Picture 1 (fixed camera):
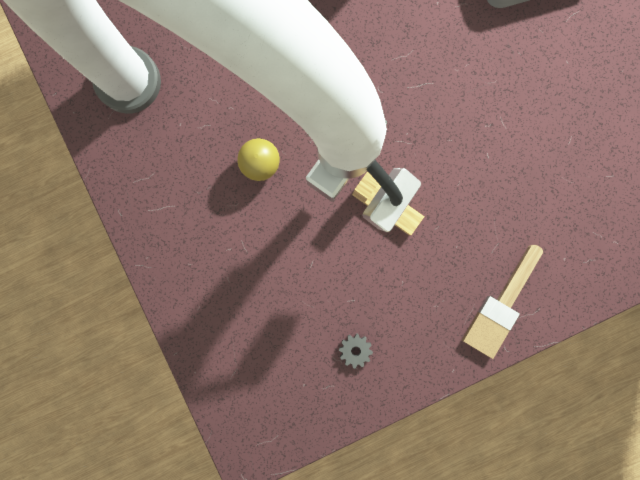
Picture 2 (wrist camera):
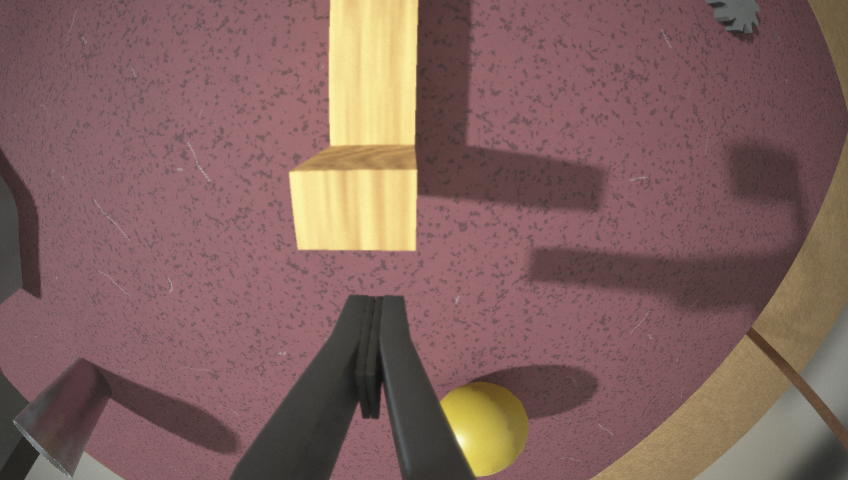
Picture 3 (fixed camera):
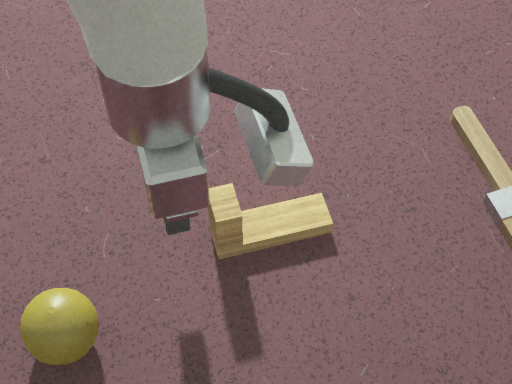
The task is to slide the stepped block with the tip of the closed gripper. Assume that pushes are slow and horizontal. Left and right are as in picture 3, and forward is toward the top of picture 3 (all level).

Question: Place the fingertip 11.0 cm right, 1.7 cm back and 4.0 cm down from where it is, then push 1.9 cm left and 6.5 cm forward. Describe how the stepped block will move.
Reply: It slides, and turns counterclockwise by about 45° (seen from above).
